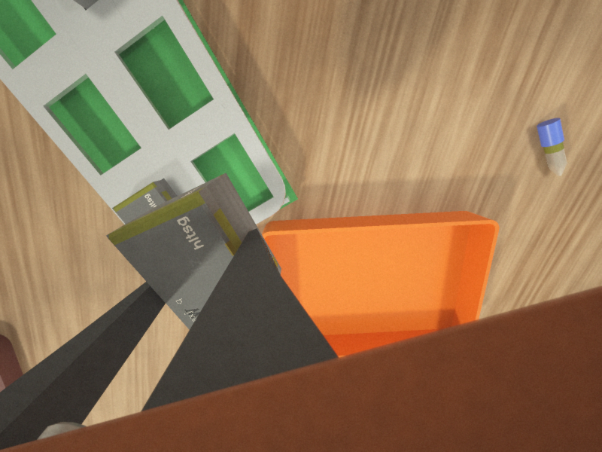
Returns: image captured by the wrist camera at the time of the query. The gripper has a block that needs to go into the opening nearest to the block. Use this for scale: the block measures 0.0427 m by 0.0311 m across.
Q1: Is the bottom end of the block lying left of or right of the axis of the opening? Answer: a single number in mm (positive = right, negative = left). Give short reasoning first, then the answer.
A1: Leading end at x=222, y=238, opening at x=233, y=179
Gap along the axis ≈ 61.5 mm
Pushed straight in, it lands at x=250, y=204
Its miss has a component of 15.7 px right
Scale that way ≈ 1.59 px/mm
Offset = 15.7 / 1.59 = 9.9 mm
Answer: 9.9
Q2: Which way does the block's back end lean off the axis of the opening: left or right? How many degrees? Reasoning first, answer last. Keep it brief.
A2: Leading end at x=222, y=238
20 mm back along its center line: x=201, y=268
If it were straight, that would be at x=202, y=261
The difference has a component of 2.7 px left
At about 3.23 px/mm, that's 2.7 / 3.23 = 0.8 mm
Its back end leans asin(0.8 / 20) = 2° that way, so its leading end points right
Answer: left, 2°
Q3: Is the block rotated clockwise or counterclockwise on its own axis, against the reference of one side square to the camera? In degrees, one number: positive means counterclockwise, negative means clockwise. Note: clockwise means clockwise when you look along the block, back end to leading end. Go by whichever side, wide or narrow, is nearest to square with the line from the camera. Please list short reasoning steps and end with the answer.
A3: Across its leading end, its midline runs from x=191, y=192 to x=247, y=277
Square to the camera, that would run from x=173, y=208 to x=265, y=265
So it's rolled about 28° clockwise
Answer: -28
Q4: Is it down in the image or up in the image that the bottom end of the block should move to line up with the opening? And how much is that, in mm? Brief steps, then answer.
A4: Leading end at x=222, y=238, opening at x=233, y=179
Gap along the axis ≈ 61.5 mm
Pushed straight in, it lands at x=250, y=204
Its miss has a component of 24.5 px down in the image
Scale that way ≈ 1.58 px/mm
Offset = 24.5 / 1.58 = 15.5 mm
Answer: up, 15.5 mm
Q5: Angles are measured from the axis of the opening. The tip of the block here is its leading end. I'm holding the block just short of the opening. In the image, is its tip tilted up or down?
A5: Up
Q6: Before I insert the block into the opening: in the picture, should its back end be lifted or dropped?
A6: Lifted
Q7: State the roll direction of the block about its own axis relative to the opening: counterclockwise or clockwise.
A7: clockwise
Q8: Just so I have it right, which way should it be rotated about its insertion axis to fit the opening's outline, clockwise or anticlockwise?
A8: Anticlockwise
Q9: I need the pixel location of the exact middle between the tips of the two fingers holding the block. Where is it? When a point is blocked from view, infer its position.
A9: x=215, y=253
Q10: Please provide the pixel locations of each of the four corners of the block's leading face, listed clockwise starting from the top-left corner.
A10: x=159, y=207, x=226, y=175, x=278, y=266, x=218, y=288
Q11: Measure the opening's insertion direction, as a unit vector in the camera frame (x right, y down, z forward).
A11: [-0.02, -0.31, 0.95]
